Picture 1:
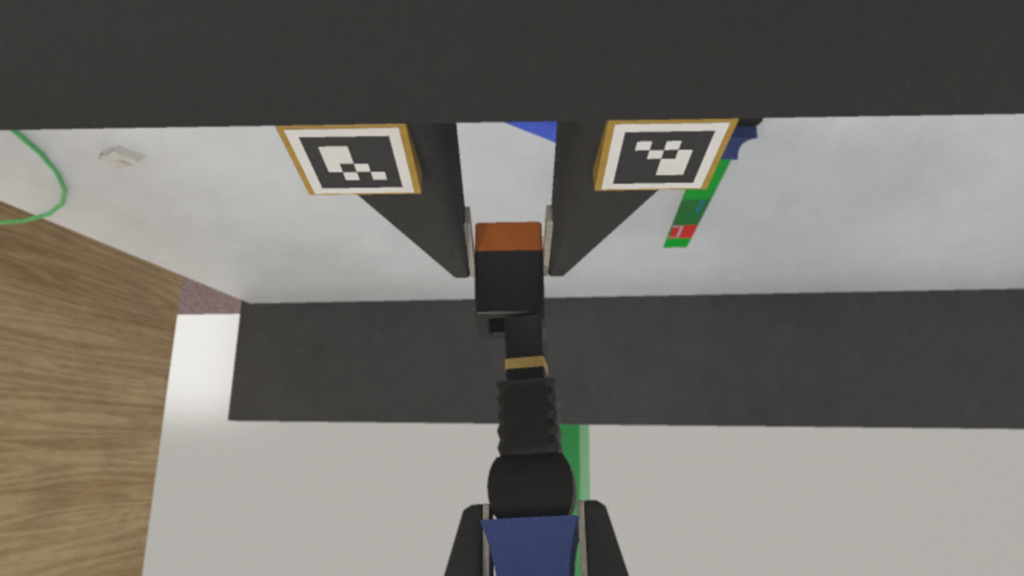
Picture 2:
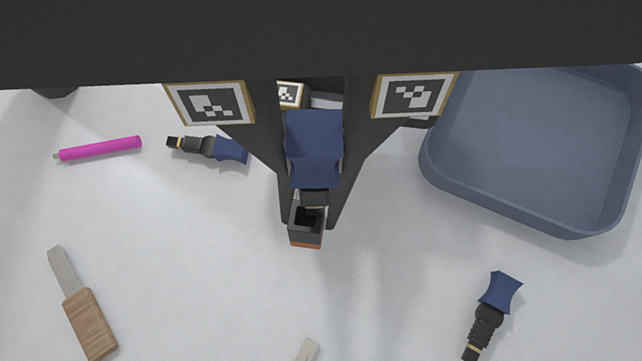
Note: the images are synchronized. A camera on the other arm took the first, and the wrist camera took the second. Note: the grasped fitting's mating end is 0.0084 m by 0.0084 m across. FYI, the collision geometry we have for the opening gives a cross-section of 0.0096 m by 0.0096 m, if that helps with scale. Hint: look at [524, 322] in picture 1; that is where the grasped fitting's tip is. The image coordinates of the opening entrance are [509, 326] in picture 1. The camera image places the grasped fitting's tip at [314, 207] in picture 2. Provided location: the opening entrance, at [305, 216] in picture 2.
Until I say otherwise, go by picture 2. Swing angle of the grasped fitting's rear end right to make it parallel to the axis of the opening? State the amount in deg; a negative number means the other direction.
-1

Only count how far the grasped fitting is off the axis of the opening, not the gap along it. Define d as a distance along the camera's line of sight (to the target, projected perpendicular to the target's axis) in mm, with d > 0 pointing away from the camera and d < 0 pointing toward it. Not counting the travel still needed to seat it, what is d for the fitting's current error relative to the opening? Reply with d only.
3.8

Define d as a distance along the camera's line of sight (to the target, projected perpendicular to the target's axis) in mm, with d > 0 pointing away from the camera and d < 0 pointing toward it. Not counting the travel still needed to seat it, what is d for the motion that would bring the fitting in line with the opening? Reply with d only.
-3.8

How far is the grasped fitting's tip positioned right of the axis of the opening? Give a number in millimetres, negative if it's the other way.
+4.3

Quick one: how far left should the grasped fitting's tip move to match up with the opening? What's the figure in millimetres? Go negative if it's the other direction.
+4.3

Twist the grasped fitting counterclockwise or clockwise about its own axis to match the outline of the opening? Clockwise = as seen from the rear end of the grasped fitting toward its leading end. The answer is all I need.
Clockwise

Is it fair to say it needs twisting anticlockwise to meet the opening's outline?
No

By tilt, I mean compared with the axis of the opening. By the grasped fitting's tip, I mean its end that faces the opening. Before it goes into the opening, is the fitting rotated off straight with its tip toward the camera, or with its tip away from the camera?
It's rotated with its tip away from the camera.

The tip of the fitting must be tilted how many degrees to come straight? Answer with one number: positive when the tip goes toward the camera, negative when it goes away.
+2°
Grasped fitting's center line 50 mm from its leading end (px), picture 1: [535, 556]
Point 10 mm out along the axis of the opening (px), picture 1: [510, 366]
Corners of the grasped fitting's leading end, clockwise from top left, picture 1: [504, 317], [540, 314], [544, 326], [510, 329]
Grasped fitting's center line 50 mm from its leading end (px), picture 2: [314, 157]
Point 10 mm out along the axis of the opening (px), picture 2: [305, 207]
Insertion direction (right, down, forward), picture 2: [0.01, 0.45, 0.89]
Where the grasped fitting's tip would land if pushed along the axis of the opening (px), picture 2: [314, 208]
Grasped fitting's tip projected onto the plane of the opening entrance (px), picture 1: [524, 318]

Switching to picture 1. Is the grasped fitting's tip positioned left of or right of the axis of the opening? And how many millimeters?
Right, 3.5 mm

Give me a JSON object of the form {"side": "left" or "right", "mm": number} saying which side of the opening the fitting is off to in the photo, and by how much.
{"side": "right", "mm": 3.5}

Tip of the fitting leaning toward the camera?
Yes

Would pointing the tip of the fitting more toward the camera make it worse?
Yes
